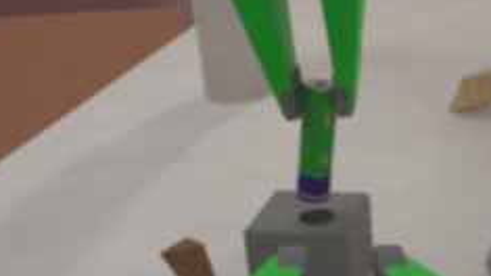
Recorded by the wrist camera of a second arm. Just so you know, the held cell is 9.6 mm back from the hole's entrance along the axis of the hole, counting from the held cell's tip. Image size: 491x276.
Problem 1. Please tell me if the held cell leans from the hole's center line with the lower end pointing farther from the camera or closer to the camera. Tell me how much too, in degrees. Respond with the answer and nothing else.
3° farther
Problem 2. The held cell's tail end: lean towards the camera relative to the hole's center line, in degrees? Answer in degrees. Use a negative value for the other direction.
+3
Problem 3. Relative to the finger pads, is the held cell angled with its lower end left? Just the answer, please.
Yes
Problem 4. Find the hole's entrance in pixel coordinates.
(316, 216)
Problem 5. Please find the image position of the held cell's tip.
(312, 196)
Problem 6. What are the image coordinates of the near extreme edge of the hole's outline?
(317, 225)
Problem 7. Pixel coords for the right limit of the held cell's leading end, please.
(329, 197)
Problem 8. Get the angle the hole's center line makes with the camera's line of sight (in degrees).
65
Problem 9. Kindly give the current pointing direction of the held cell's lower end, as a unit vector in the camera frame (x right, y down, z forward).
[-0.07, 0.92, 0.38]
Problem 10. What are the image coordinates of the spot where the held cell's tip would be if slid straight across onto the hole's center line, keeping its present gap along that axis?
(314, 196)
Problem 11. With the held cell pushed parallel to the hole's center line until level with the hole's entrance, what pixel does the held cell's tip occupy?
(314, 217)
